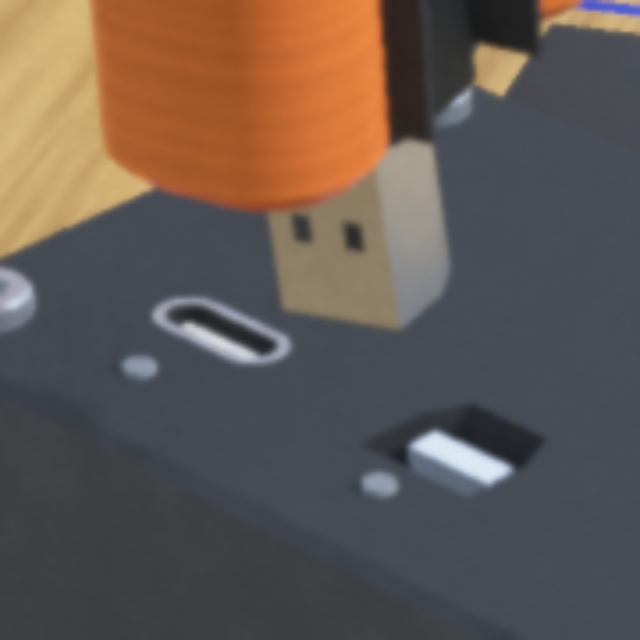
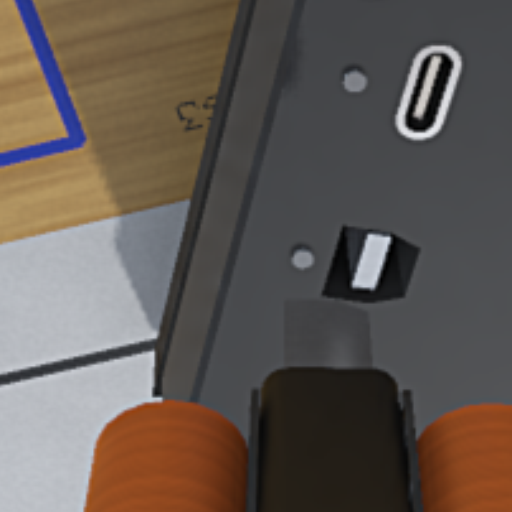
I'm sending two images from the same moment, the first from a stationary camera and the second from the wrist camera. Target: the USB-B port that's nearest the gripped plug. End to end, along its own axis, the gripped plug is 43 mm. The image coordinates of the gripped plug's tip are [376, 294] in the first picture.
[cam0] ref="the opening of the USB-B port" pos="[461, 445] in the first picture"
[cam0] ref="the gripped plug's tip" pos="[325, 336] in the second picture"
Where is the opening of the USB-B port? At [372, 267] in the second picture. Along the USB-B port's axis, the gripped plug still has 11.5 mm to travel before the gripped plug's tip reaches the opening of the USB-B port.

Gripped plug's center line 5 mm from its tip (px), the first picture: [364, 215]
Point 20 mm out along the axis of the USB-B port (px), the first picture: [458, 134]
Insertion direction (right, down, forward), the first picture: [0.01, 0.95, 0.31]
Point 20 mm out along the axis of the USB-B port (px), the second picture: [394, 430]
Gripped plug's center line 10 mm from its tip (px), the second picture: [328, 414]
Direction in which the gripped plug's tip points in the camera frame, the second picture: [-0.01, -0.33, 0.94]
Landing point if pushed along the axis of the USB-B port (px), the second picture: [317, 249]
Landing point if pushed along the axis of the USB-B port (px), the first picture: [379, 473]
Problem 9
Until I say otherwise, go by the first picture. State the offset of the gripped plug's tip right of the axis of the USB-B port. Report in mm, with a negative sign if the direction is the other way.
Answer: -4.8
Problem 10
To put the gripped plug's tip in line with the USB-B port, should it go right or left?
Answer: Right
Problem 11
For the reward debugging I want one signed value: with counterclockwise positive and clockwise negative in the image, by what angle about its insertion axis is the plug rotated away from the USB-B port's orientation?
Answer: 12°
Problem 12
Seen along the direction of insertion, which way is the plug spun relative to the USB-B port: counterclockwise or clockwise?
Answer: It's spun counterclockwise.
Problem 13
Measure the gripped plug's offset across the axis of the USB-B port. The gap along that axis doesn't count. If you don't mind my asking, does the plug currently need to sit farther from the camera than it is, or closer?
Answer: farther
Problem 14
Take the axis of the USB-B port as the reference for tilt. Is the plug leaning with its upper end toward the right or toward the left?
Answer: Its upper end is leaning toward the left.
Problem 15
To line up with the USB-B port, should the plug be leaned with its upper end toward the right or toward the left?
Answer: Its upper end should be leaned toward the right.
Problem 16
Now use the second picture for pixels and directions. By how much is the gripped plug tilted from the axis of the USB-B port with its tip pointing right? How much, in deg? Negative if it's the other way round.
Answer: 2
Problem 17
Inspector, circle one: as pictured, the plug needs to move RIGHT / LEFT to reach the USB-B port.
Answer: Right
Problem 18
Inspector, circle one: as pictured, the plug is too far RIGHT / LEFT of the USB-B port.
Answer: Left
